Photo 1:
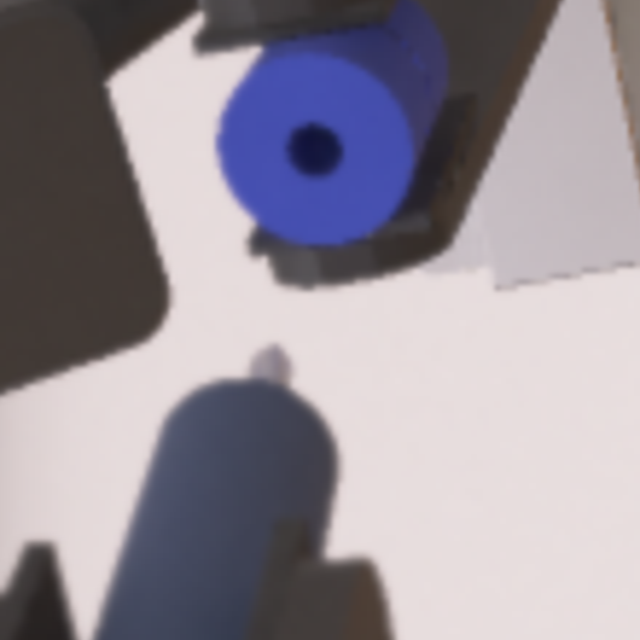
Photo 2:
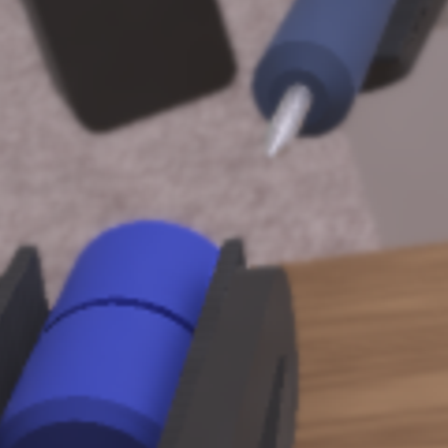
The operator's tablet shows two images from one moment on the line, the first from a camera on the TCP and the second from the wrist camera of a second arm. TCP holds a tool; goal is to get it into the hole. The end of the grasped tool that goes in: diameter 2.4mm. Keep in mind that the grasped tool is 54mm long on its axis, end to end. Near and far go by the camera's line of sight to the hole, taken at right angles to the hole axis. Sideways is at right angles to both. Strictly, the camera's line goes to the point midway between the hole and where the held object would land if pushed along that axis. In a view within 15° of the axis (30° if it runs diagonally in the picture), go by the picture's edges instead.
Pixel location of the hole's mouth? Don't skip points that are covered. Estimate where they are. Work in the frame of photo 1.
[314, 150]

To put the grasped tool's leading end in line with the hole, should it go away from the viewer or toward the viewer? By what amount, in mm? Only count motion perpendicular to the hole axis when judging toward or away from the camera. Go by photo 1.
4 mm toward

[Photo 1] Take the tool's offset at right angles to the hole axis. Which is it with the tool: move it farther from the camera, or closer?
Move it closer to the camera, 4 mm.

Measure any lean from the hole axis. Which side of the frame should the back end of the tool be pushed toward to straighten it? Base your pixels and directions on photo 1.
Left

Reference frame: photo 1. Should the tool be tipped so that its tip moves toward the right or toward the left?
Its tip should move toward the right.

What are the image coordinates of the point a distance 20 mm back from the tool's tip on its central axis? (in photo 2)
[308, 77]

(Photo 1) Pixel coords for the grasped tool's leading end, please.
[277, 345]

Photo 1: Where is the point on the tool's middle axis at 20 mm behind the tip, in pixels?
[240, 490]

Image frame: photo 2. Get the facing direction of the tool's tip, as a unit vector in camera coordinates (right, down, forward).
[-0.02, 0.44, -0.90]

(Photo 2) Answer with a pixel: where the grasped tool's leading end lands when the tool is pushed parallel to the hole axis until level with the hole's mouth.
[228, 296]

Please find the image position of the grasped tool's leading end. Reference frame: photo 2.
[269, 157]

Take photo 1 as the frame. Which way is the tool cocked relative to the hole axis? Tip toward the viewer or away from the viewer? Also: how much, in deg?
1° toward

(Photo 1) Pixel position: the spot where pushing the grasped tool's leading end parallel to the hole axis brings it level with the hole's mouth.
[333, 226]

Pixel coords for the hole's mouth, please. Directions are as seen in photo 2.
[157, 298]

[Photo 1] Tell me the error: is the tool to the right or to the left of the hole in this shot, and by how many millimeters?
To the right, 3 millimeters

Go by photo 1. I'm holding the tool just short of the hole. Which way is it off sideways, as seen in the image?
Right.

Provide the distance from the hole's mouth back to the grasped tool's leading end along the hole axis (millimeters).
24

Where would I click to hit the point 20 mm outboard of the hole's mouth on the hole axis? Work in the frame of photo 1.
[265, 241]

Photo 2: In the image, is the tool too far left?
No

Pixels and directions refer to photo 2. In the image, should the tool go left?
Yes
